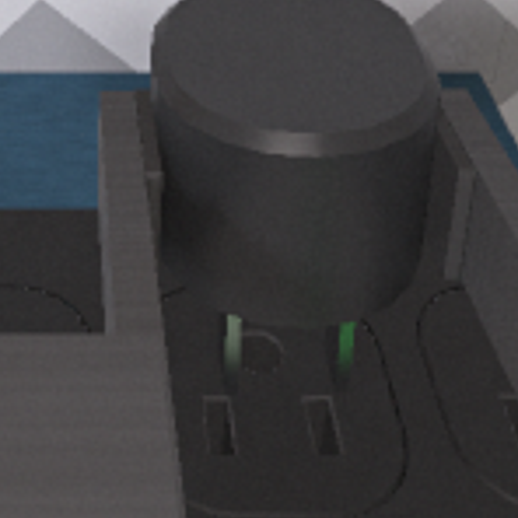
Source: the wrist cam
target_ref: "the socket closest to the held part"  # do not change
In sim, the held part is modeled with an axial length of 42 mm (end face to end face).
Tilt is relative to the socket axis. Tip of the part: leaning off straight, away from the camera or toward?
Toward

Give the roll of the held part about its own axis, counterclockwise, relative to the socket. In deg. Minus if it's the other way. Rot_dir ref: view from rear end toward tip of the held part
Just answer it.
0

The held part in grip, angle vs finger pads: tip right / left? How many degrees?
Right, 2°

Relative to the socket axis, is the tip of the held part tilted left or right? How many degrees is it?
Right, 3°

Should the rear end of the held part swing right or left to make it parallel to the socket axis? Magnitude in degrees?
Right, 3°
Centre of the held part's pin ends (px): (274, 340)
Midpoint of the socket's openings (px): (264, 389)
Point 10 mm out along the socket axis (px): (271, 332)
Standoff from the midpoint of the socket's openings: 9.5 mm
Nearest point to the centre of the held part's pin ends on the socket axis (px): (271, 335)
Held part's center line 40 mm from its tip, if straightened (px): (306, 72)
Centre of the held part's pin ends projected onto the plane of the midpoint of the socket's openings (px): (267, 394)
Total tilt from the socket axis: 3°
